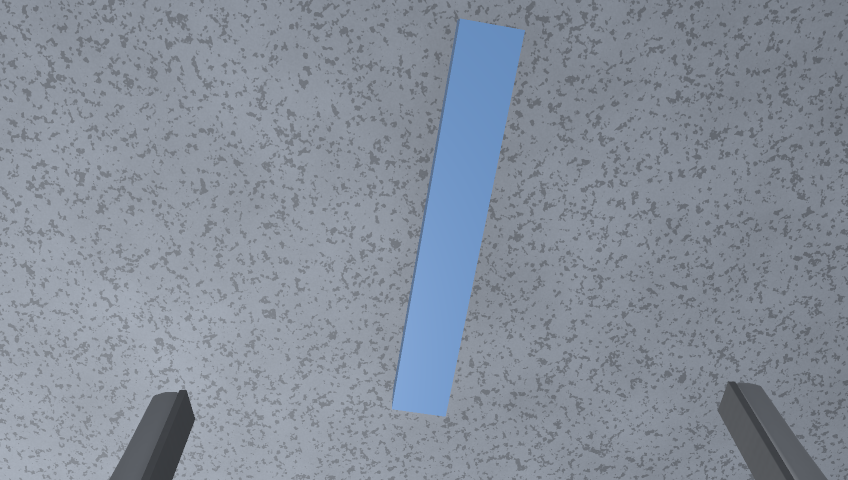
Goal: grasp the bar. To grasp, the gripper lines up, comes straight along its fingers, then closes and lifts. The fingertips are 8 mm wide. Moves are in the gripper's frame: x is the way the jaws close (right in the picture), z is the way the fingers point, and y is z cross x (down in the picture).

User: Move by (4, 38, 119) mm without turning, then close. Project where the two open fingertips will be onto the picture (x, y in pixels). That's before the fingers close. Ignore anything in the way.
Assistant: (318, 233) and (573, 230)

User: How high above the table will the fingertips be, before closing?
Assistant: 8 mm

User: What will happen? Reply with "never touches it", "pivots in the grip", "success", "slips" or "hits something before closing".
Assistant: success

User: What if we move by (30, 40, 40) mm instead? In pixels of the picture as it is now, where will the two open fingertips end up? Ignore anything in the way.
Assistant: (376, 394) and (730, 388)

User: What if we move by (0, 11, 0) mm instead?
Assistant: (203, 444) and (707, 436)

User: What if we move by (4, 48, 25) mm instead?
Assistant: (277, 459) and (650, 452)

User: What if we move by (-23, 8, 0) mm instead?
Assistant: (78, 434) and (592, 426)

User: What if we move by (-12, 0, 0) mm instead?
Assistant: (122, 404) and (654, 396)

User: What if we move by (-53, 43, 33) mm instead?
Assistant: (61, 425) and (428, 419)
